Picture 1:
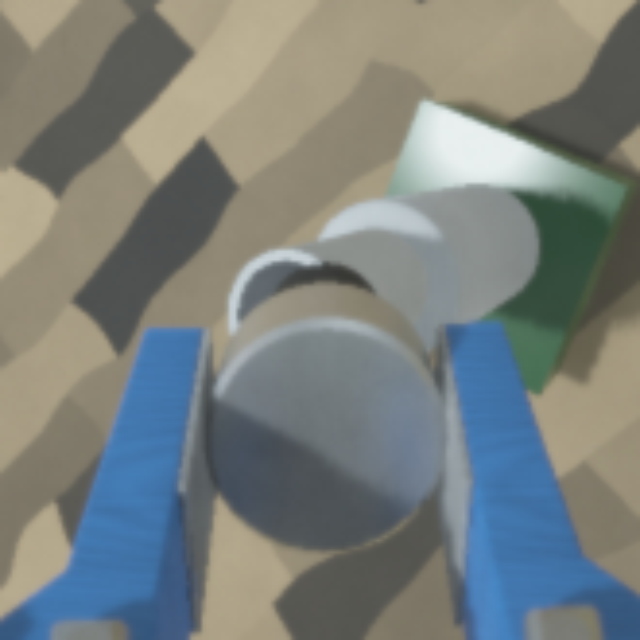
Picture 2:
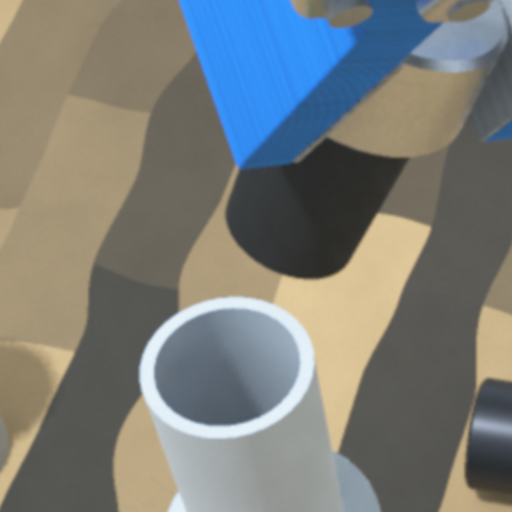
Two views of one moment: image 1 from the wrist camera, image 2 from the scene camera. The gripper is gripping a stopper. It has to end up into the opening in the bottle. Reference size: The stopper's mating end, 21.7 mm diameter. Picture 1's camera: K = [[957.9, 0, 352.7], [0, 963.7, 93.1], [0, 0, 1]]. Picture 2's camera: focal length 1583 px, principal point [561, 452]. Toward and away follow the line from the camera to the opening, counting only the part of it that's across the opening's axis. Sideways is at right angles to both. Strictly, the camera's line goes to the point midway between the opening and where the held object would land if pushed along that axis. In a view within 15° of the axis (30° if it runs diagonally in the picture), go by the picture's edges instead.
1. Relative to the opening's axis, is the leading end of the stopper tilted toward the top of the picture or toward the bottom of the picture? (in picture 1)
up
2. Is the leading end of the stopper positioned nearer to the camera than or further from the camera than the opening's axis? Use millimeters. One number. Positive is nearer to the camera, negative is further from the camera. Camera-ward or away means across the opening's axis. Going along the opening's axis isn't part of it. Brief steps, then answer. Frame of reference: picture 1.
Picture 1: leading end at [324, 319], opening at [287, 318]
Picture 2: leading end at [290, 229], opening at [227, 365]
Let g be the gap along the axis, d the offset away from picture 1's camera, and s the offset downward in picture 1
s ≈ 2.6 mm
In picture 1 it looks -5.9 mm out along the axis: 0.48 g + 0.88 d - 0.01 s = -5.9
In picture 2 it looks 17.3 mm out along the axis: 0.6 g - 0.51 d - 0.62 s = 17.3
Solving: g = 17.7 mm, d = -16.3 mm
So: 16.3
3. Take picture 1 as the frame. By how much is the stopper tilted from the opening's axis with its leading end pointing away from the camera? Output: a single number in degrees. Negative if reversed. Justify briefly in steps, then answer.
Leading end at [324, 319]
30 mm back along its center line: [325, 388]
If it were straight, that would be at [237, 356]
The difference has a component of 61.0 px nearer to the camera
At about 6.22 px/mm, that's 61.0 / 6.22 = 9.8 mm
Its rear end leans asin(9.8 / 30) = 19° that way, so its leading end points further from the camera
So: 19
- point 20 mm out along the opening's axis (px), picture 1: [236, 338]
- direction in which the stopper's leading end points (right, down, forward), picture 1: [-0.03, -0.09, 1.00]
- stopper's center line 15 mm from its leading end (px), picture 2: [323, 157]
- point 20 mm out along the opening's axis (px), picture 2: [205, 284]
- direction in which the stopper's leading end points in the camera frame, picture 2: [-0.43, 0.59, 0.69]
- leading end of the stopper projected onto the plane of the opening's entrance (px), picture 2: [304, 302]
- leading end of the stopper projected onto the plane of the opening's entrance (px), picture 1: [363, 302]
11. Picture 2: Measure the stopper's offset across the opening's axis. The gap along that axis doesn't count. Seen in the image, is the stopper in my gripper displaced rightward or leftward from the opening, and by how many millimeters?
Rightward, 13.8 mm
